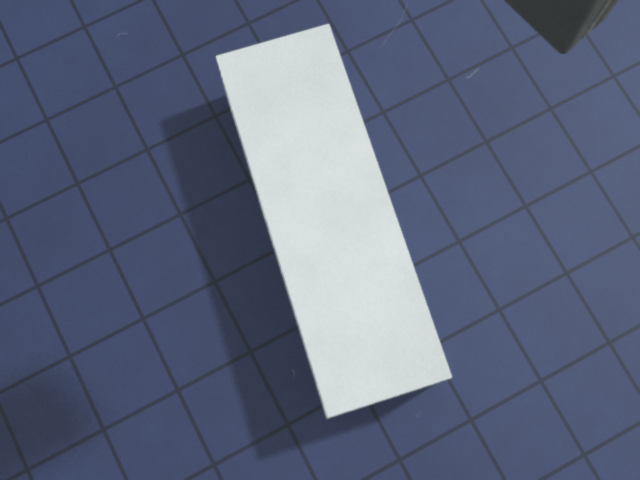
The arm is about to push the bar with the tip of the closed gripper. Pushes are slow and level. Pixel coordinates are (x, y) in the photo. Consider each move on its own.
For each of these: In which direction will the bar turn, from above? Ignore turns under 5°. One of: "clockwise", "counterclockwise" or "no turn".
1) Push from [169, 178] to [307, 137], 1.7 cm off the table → clockwise
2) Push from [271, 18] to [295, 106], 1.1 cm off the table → no turn
